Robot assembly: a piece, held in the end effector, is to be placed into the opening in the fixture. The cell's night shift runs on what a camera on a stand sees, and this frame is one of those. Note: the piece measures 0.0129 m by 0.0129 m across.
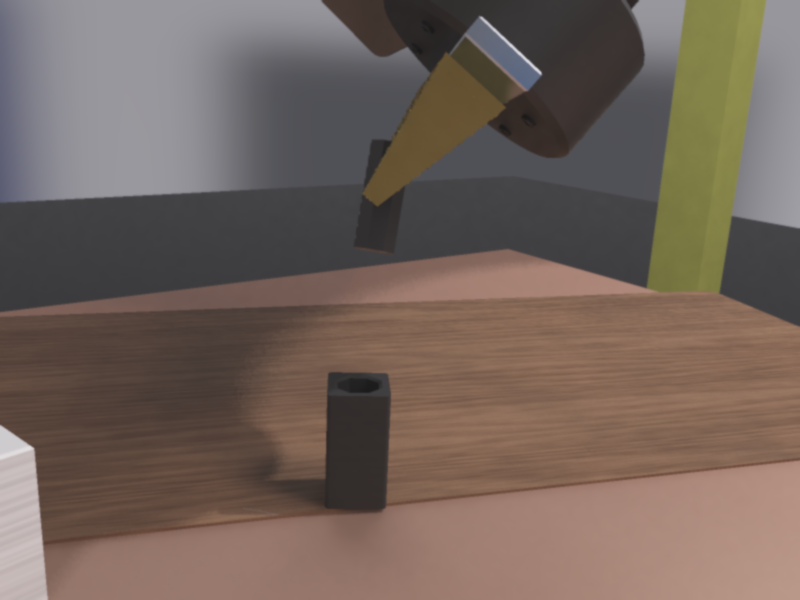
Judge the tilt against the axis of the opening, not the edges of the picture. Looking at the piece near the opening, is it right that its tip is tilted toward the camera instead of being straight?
Yes
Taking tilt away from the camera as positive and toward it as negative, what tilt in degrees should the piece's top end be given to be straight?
-16°
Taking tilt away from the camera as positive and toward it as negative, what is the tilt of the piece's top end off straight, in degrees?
+16°
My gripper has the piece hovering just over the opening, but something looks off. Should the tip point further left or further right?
Further right.
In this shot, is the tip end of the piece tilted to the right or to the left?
It's tilted to the left.
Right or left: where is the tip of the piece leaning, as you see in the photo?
left
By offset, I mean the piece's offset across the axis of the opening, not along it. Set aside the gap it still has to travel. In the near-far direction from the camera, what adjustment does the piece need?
Move it nearer the camera.
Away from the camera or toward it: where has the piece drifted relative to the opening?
Away from it
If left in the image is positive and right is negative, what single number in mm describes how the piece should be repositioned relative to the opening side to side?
+3.2 mm
